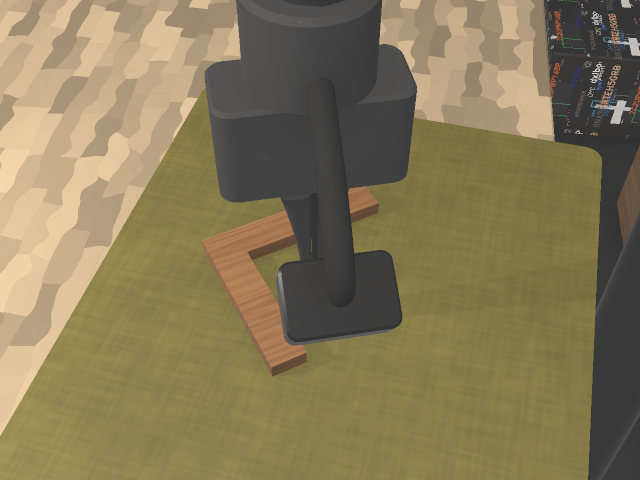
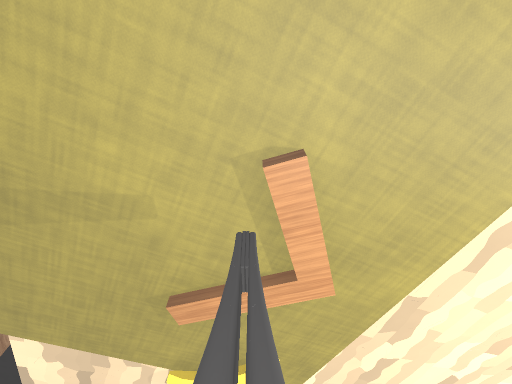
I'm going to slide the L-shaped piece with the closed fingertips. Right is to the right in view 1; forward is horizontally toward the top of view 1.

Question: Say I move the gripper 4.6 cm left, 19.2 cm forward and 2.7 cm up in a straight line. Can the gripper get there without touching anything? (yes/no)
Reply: yes
